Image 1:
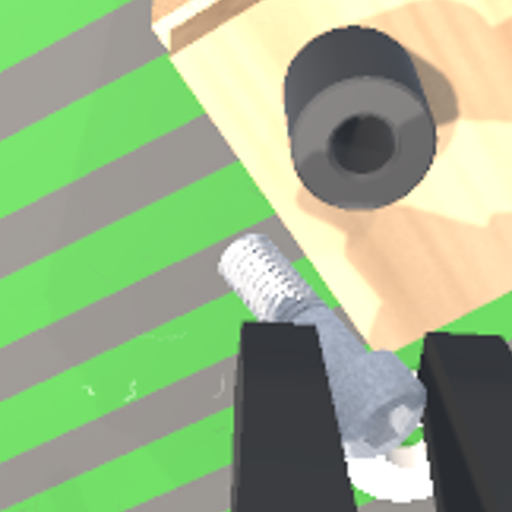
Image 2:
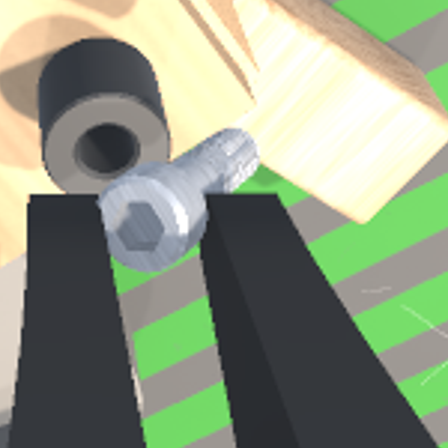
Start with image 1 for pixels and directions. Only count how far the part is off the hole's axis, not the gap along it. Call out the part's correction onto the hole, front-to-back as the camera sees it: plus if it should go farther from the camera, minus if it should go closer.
-4 mm
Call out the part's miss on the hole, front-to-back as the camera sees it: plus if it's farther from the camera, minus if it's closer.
+4 mm
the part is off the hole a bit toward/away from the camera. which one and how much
away, 4 mm
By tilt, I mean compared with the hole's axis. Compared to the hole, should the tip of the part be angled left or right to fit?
Right.
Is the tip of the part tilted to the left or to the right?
The tip is tilted to the left.
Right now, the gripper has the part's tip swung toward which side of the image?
Left
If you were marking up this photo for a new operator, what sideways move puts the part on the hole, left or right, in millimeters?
Right, 14 mm
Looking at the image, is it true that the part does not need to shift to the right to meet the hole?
No
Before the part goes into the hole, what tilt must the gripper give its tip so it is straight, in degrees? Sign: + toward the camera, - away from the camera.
-20.7°
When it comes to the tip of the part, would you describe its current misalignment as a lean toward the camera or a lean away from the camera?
Toward
